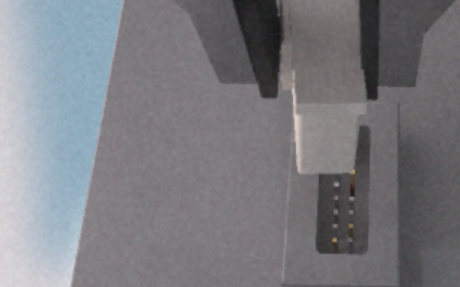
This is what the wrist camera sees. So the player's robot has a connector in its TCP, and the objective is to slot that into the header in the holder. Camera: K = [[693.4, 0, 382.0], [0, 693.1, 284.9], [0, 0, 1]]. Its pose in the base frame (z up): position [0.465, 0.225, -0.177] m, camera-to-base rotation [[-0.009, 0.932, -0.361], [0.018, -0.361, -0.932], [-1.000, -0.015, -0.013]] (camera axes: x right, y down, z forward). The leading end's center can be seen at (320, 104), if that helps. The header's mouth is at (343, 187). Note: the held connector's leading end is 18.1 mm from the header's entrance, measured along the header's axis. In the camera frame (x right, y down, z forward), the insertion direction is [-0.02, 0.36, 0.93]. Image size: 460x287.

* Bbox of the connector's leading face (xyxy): [289, 39, 354, 175]
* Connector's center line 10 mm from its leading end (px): (322, 54)
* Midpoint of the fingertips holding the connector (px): (321, 66)
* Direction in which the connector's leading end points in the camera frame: [-0.11, 0.40, 0.91]
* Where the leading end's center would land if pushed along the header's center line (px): (327, 171)

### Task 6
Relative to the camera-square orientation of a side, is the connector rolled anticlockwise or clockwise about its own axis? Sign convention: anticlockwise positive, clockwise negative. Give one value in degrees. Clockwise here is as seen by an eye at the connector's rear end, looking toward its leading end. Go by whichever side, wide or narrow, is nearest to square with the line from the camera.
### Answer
5.8

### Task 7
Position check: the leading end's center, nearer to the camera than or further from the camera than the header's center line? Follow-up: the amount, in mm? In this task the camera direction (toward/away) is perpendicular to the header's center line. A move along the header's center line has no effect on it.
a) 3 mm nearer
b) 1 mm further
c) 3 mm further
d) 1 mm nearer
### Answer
c

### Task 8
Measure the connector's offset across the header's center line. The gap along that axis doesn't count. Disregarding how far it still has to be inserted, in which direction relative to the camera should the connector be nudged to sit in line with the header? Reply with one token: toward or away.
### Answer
toward

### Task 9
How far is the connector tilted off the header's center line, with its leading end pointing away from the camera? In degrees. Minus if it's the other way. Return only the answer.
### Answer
-1.8

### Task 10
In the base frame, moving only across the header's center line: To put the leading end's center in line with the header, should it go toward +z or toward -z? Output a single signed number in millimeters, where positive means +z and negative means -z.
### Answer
-3

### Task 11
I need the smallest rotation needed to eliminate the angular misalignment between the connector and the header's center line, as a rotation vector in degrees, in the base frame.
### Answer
[5, 0, -2]

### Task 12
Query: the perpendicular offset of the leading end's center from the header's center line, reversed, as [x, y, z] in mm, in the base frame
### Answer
[2.9, 0.0, -2.7]

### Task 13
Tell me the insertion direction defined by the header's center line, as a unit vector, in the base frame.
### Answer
[0.00, -1.00, 0.00]

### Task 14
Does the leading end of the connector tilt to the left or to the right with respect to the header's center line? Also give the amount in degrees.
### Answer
5.5 deg left

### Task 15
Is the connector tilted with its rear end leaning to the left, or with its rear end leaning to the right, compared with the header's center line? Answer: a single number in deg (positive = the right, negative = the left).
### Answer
5.5

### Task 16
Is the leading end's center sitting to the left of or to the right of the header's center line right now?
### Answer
Left

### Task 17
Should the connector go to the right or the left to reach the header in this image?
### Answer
The right

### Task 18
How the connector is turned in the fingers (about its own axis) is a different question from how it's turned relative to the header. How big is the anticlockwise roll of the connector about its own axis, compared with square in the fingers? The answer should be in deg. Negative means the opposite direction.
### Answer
6.3

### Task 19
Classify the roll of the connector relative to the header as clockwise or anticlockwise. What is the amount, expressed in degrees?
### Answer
6.2 deg anticlockwise

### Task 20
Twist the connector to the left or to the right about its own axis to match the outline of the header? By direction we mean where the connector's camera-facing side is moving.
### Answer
Left
